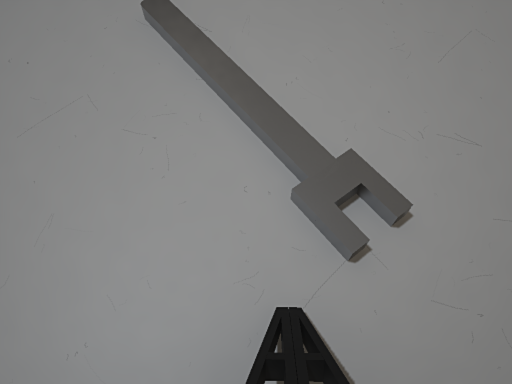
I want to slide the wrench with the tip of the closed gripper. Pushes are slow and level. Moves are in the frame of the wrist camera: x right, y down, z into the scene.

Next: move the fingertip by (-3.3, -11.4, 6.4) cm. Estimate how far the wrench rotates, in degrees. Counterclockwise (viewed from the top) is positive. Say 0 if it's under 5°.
-8

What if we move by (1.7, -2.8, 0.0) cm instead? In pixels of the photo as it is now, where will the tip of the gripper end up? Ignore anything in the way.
(333, 237)

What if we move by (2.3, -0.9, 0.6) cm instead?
(347, 287)

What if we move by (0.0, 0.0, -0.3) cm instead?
(289, 318)
